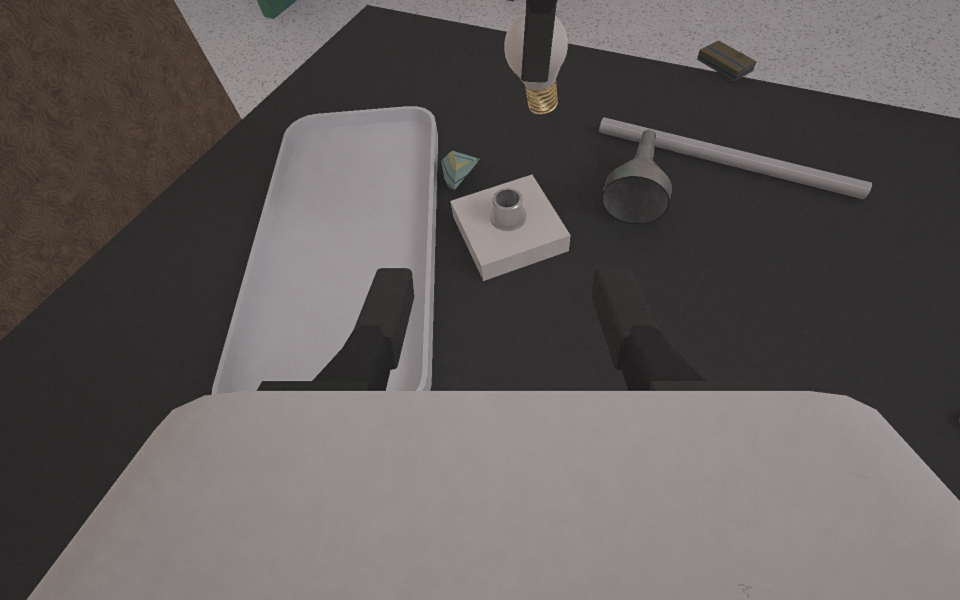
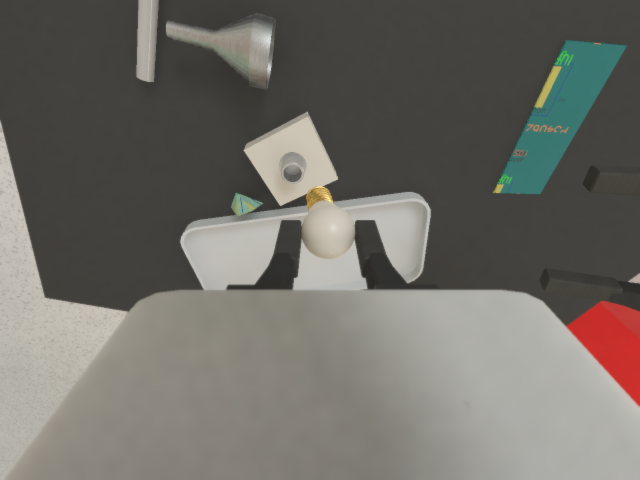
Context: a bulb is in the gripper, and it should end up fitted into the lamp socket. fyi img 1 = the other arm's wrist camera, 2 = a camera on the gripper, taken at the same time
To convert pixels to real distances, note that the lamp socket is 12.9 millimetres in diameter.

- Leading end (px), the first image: [543, 104]
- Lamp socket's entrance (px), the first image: [507, 198]
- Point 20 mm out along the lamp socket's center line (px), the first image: [505, 169]
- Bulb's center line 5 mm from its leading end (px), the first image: [541, 94]
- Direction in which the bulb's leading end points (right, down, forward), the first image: [0.19, 0.45, 0.87]
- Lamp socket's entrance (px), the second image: [292, 173]
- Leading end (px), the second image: [318, 196]
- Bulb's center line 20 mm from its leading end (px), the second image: [325, 223]
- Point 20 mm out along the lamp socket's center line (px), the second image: [292, 186]
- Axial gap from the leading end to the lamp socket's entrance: 66.6 mm
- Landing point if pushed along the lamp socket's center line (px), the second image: [312, 148]
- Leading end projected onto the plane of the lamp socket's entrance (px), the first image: [540, 218]
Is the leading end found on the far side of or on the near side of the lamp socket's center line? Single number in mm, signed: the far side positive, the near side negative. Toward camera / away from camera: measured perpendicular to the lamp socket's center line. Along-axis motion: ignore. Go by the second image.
-17.5
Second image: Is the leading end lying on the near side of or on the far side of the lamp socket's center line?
Near side
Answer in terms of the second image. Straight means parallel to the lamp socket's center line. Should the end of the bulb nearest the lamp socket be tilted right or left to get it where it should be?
right
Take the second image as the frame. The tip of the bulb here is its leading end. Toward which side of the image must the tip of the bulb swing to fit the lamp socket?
Right
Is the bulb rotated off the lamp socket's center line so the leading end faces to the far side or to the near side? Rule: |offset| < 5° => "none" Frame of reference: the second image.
Near side
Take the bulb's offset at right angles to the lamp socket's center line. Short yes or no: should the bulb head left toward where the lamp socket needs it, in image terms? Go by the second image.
Yes
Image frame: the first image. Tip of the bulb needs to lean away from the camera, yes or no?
No
